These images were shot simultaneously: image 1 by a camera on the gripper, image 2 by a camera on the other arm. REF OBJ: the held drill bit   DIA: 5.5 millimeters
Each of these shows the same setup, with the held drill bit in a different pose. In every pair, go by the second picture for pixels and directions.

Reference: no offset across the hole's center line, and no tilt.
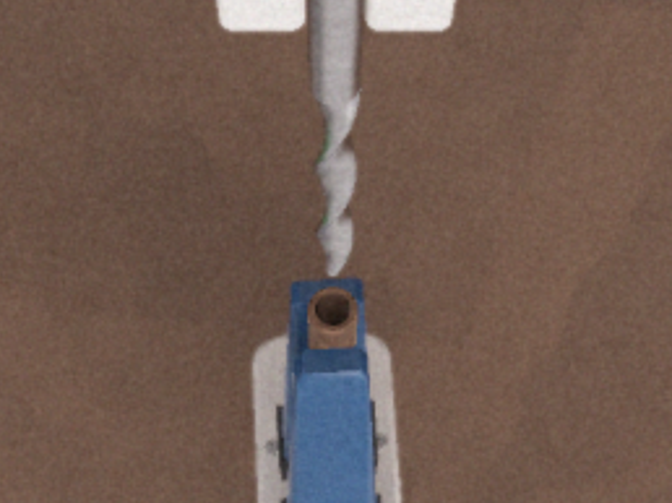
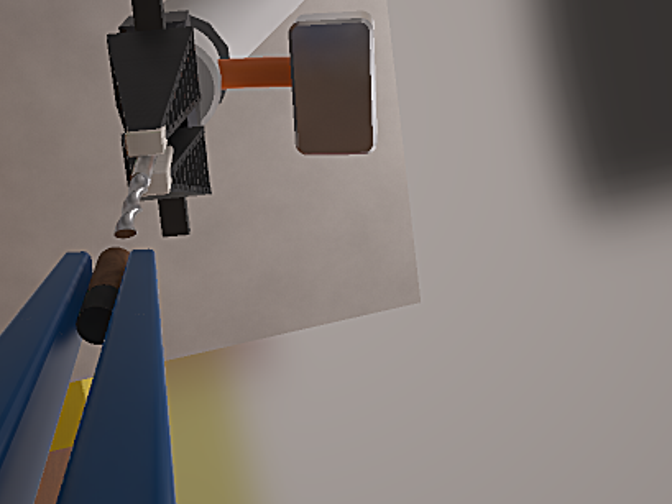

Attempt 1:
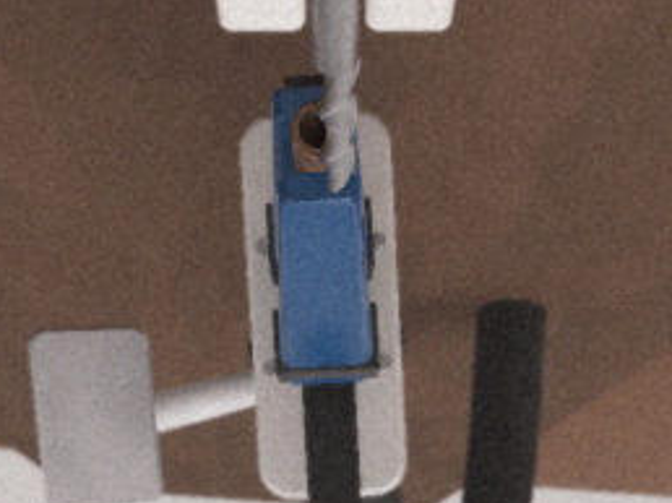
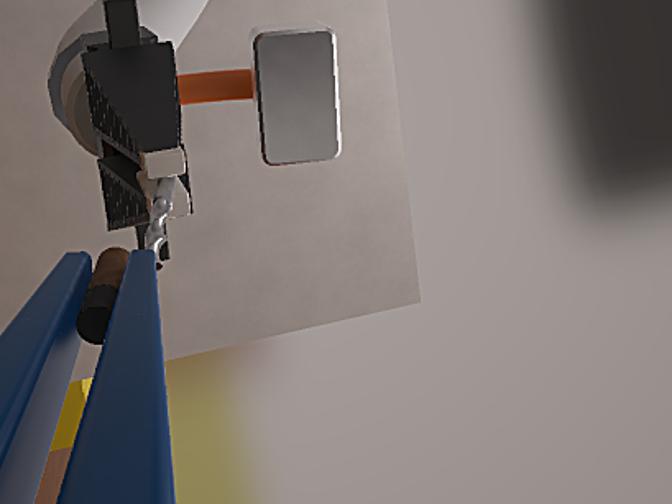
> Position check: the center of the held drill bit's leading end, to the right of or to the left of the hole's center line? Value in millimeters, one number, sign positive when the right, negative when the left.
7.5

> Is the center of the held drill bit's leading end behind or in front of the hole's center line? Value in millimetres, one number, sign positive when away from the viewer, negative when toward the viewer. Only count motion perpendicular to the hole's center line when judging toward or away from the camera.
0.0

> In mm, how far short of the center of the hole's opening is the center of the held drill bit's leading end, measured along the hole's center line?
1.6 mm

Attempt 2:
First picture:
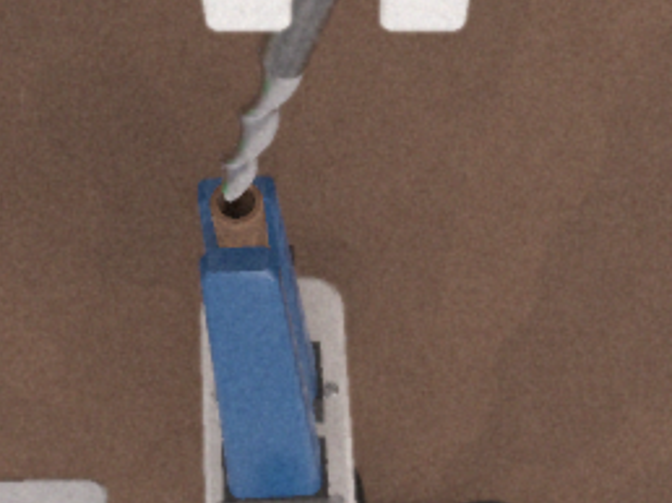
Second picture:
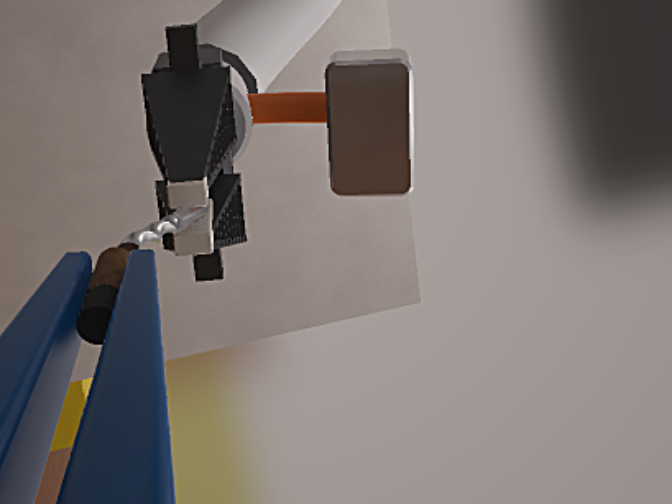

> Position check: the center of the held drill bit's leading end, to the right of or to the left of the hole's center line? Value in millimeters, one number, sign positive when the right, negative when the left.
1.5

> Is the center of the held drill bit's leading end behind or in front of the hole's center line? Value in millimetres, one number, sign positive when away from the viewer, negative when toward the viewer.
-0.7

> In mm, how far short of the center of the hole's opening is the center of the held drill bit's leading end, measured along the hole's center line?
7.1 mm
